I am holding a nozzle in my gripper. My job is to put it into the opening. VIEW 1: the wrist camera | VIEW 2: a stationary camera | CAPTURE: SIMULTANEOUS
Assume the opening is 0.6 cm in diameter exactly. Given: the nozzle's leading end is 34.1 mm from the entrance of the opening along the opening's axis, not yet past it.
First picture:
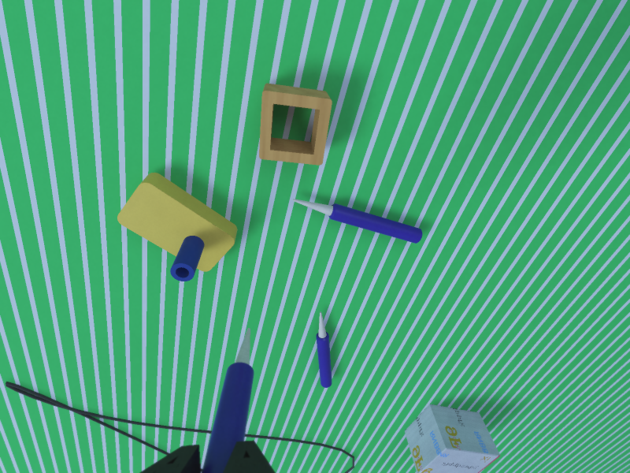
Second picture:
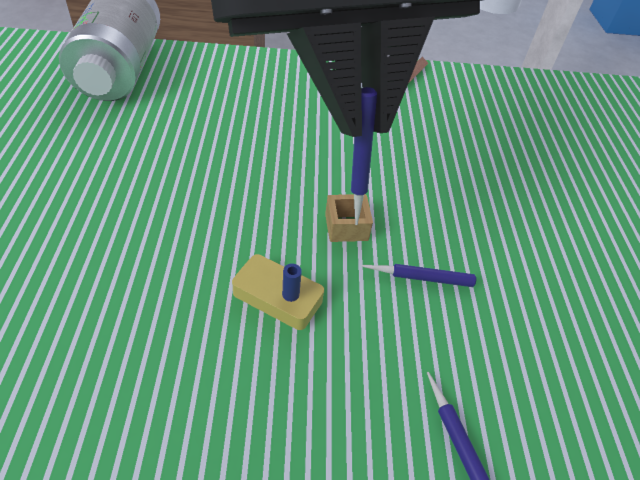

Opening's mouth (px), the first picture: (182, 272)
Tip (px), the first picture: (248, 329)
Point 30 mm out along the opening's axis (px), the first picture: (162, 322)
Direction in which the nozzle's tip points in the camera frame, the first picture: [-0.05, -0.39, 0.92]
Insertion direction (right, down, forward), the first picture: [-0.08, -0.54, 0.84]
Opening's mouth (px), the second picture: (292, 270)
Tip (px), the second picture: (356, 224)
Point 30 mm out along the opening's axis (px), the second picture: (294, 235)
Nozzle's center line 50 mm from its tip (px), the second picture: (363, 139)
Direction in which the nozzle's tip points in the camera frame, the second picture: [-0.01, 0.77, 0.64]
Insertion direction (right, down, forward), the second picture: [-0.07, 0.66, 0.75]
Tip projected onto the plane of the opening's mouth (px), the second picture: (348, 265)
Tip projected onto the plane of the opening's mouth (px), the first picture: (255, 272)
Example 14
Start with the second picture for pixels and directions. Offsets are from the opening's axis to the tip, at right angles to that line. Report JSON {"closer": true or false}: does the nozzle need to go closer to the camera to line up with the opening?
{"closer": true}
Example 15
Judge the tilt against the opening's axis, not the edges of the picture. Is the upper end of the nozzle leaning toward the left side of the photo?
Yes
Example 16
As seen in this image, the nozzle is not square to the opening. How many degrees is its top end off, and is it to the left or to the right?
4 degrees, to the left
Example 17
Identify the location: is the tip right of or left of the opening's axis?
Right
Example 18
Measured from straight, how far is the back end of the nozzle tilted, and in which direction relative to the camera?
8°, away from the camera
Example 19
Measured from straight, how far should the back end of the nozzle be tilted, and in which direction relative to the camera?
8°, toward the camera
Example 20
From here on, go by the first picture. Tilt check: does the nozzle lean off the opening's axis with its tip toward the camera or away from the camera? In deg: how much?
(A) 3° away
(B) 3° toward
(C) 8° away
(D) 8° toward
C
